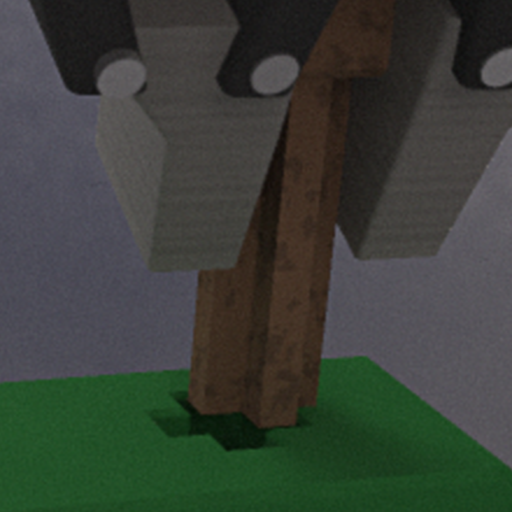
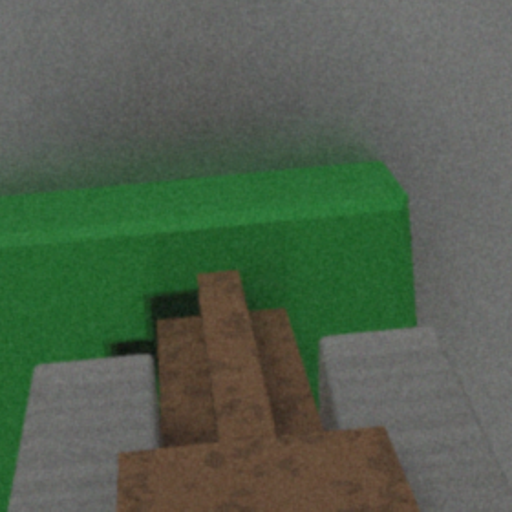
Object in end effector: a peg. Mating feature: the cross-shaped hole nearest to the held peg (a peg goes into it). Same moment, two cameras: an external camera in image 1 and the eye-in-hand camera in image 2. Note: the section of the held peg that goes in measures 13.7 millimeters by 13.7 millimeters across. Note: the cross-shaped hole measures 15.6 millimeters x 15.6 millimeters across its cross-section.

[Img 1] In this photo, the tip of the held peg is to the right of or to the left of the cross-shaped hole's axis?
Right
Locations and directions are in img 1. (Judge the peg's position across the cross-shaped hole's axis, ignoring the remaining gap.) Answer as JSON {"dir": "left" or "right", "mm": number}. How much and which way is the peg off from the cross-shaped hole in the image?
{"dir": "right", "mm": 2.4}
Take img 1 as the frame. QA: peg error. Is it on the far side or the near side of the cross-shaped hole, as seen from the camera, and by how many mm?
Far side, 4.8 mm
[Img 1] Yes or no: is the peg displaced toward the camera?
No
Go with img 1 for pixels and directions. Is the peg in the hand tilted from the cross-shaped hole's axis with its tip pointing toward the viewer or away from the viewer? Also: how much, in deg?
0°
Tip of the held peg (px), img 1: [251, 402]
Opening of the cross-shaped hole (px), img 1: [228, 418]
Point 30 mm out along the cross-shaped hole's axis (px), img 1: [252, 152]
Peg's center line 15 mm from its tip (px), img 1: [264, 275]
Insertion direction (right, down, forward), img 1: [-0.04, 0.93, 0.37]
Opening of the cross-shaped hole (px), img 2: [185, 366]
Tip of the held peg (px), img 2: [222, 333]
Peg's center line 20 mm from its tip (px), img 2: [238, 427]
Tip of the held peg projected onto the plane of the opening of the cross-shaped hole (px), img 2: [222, 333]
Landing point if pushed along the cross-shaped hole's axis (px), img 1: [251, 404]
